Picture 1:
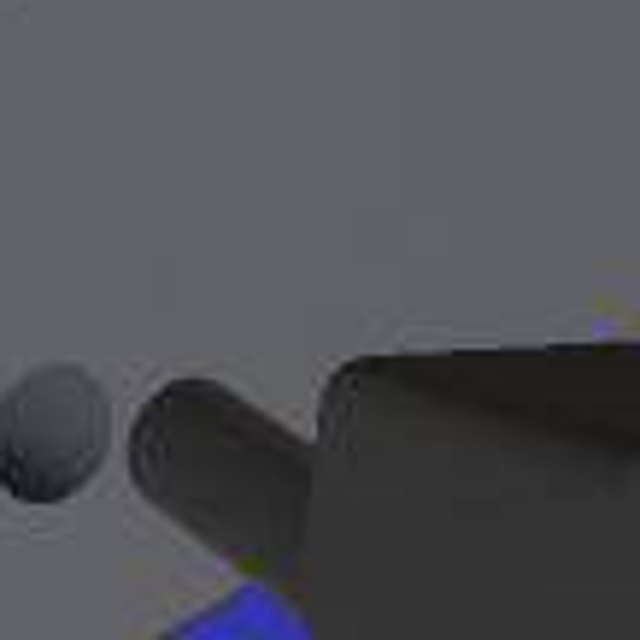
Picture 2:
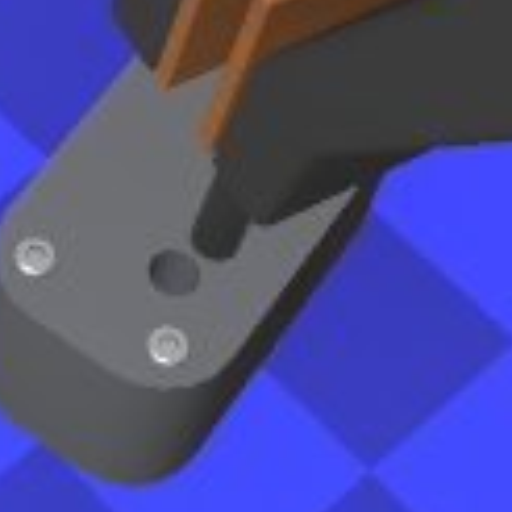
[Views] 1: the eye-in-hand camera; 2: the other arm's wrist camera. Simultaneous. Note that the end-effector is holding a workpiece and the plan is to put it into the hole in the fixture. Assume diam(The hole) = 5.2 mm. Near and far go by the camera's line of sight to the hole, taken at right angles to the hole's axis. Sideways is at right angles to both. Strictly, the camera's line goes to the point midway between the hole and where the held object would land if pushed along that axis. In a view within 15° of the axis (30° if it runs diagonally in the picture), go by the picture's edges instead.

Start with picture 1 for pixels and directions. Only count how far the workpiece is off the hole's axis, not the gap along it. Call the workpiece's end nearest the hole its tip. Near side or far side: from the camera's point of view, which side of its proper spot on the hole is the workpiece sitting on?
Far side

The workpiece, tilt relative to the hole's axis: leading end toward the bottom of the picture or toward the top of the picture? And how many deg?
3° up

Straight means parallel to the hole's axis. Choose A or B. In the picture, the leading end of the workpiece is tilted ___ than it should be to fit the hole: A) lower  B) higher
B

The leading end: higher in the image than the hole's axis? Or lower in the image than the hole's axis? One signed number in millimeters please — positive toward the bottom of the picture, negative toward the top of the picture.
-2.1

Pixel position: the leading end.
x=186, y=443

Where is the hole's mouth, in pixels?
x=50, y=433

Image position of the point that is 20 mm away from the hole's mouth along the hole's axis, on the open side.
x=274, y=562

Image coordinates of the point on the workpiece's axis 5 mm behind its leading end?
x=240, y=481

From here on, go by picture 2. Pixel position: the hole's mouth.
x=174, y=273

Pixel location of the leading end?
x=215, y=238

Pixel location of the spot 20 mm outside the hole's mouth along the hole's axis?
x=209, y=168

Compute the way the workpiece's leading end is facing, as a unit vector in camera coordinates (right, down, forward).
[-0.06, 0.58, 0.81]

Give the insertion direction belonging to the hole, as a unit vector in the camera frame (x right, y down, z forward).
[-0.04, 0.63, 0.78]

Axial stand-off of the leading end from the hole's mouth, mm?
3.5 mm

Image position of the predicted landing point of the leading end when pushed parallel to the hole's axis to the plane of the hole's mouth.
x=208, y=256

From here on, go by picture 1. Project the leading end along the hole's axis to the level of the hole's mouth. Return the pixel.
x=149, y=424
